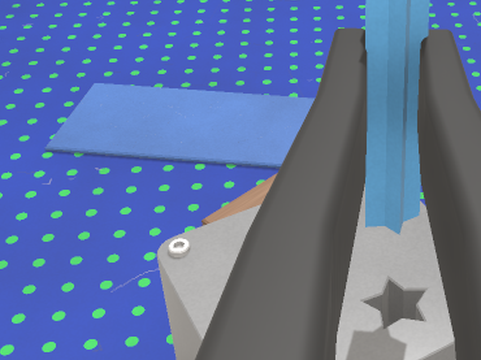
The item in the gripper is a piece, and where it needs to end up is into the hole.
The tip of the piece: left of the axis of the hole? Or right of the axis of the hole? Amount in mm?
2.1 mm left
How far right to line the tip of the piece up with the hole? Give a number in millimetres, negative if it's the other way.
2.1
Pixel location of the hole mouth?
(397, 302)
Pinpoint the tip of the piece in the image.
(389, 215)
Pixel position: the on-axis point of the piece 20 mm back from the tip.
(391, 138)
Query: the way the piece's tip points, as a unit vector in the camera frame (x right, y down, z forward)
[-0.02, 0.84, 0.54]
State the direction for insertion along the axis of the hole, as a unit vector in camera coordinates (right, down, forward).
[-0.02, 0.84, 0.54]
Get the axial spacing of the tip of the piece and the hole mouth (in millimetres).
25.2
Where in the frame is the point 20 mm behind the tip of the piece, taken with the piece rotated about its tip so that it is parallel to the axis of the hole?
(391, 138)
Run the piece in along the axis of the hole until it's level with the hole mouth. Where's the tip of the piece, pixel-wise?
(387, 299)
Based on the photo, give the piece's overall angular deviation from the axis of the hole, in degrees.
0.0
